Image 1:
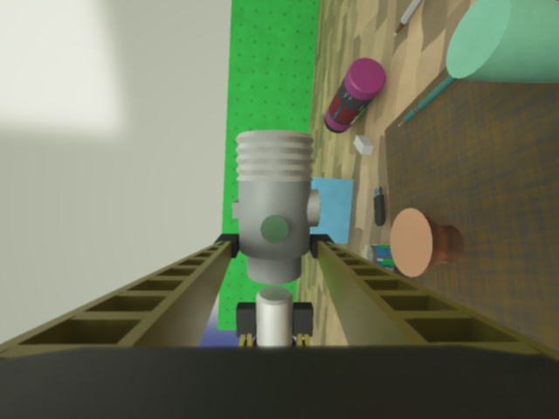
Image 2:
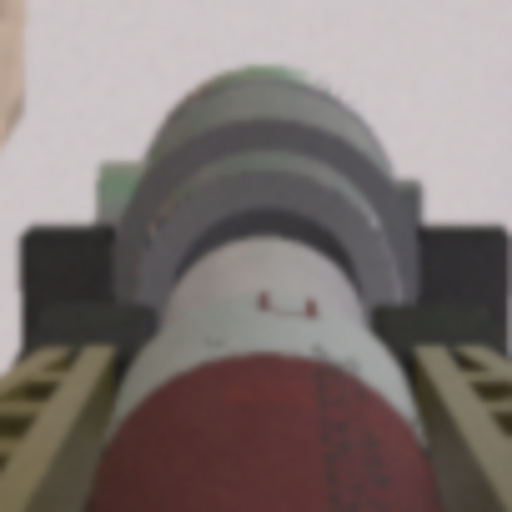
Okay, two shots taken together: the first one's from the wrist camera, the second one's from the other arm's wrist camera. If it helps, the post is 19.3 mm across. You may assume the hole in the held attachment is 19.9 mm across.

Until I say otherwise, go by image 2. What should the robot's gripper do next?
It's lined up and straight, so slide it straight on.
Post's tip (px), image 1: (274, 292)
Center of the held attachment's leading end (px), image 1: (274, 272)
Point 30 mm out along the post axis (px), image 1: (275, 237)
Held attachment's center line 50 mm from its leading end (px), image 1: (274, 174)
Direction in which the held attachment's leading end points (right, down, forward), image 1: [-0.01, 0.99, 0.15]
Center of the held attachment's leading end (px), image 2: (266, 301)
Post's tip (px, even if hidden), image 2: (264, 332)
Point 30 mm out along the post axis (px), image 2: (264, 260)
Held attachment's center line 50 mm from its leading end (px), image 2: (265, 208)
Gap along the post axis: 0.0111 m
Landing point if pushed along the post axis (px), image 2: (267, 331)
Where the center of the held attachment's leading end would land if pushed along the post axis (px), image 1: (274, 292)
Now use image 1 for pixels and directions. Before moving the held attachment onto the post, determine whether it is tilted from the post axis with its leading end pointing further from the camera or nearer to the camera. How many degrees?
0 degrees
